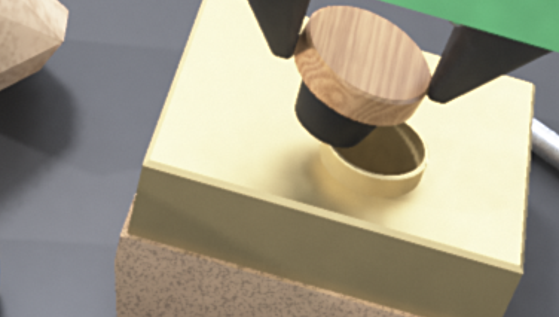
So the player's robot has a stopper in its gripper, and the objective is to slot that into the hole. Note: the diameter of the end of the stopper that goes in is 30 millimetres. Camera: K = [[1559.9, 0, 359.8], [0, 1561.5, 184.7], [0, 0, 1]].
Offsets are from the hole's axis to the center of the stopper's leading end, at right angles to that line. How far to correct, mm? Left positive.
-16.5 mm
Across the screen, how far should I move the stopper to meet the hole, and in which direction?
16.5 mm to the right
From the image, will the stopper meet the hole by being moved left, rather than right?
No
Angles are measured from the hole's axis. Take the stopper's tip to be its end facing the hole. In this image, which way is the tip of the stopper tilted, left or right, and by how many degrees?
Left, 10.9 degrees
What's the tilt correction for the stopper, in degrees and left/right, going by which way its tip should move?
10.9° right
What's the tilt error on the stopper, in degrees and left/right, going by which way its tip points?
10.9° left
